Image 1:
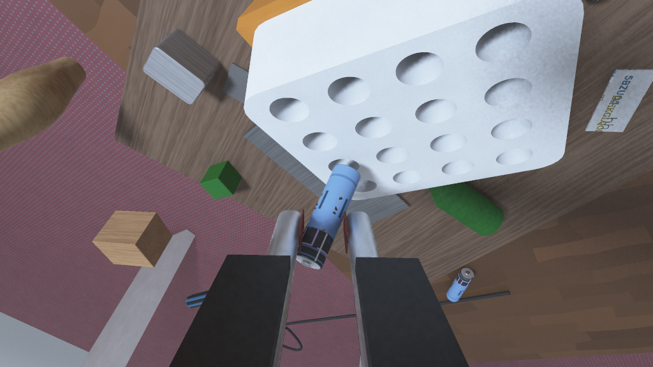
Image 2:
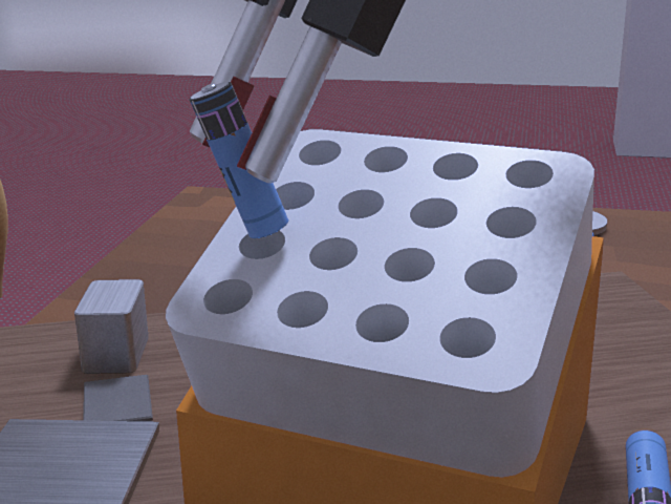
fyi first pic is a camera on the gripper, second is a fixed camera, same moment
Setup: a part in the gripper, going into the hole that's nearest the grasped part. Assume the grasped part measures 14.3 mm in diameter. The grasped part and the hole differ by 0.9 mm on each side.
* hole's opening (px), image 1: (343, 166)
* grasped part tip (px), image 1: (347, 172)
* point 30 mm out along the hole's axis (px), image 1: (344, 221)
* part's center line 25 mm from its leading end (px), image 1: (328, 214)
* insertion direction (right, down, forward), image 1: [0.02, -0.90, 0.43]
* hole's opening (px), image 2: (262, 243)
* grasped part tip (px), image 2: (269, 229)
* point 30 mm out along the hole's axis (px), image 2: (242, 171)
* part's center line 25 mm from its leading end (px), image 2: (240, 161)
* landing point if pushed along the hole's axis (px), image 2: (272, 240)
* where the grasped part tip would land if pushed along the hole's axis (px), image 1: (347, 163)

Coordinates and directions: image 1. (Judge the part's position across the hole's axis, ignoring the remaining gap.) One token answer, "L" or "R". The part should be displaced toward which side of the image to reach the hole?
L

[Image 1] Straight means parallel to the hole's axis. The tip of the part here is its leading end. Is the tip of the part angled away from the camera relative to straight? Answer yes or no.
yes

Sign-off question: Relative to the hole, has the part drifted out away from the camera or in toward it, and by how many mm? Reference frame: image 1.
In toward the camera, 3 mm

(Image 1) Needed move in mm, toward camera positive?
-3 mm

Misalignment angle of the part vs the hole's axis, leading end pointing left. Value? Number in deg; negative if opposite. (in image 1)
-22

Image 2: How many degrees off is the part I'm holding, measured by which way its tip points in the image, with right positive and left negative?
8°
